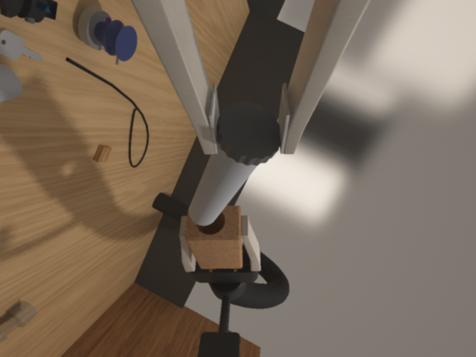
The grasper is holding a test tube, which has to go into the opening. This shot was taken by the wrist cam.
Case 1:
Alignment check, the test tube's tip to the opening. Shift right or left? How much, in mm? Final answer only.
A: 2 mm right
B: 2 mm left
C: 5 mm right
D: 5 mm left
C

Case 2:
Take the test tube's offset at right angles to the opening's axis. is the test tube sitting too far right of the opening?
no

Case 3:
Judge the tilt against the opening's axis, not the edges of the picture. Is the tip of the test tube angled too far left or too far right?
Too far left

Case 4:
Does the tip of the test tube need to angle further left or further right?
Further right

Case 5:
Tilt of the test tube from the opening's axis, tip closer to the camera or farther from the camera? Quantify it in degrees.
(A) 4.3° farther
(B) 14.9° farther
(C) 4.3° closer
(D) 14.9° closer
B

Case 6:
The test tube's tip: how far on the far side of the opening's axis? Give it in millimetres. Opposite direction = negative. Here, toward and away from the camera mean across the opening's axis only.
3

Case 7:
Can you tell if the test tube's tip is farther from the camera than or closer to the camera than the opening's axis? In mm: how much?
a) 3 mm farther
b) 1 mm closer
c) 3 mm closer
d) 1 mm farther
a

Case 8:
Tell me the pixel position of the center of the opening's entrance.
(210,220)

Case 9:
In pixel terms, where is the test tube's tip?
(203,211)

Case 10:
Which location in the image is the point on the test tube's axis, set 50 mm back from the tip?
(214,192)

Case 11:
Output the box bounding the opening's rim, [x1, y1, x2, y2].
[195, 208, 225, 234]

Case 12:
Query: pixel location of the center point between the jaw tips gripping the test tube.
(248,138)

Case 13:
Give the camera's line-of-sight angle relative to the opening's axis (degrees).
26.9°

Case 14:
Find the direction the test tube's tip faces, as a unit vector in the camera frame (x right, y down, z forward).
[-0.29, 0.39, 0.87]

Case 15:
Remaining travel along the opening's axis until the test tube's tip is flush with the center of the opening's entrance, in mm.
16 mm

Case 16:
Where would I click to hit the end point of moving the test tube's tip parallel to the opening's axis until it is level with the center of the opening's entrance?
(205,219)

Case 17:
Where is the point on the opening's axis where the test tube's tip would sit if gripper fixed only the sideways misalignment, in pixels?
(208,213)

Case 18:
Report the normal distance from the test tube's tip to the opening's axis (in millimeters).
6 mm
